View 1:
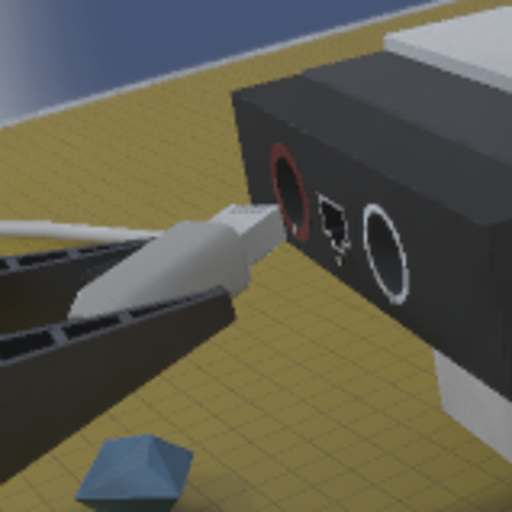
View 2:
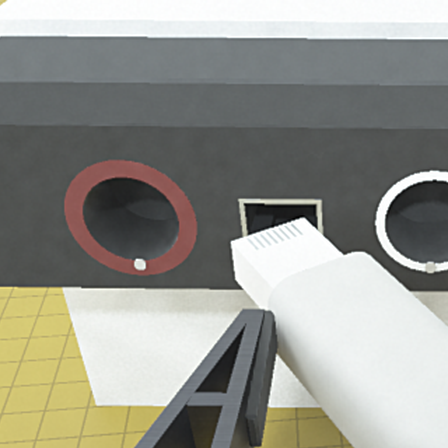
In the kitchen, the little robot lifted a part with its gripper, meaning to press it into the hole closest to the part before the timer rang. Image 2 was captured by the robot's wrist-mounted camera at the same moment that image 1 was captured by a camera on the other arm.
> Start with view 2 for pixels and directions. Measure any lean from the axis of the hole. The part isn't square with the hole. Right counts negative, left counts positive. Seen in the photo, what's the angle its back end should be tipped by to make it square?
34°
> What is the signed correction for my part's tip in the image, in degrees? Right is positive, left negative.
34°
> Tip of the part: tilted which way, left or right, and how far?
34° to the left
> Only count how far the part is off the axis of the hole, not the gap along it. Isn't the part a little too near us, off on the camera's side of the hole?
Yes
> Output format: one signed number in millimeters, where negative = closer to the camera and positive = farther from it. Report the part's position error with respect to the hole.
-4.1
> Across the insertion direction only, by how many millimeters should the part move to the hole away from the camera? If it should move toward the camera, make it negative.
+4.1 mm
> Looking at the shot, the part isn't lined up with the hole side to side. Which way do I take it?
Right
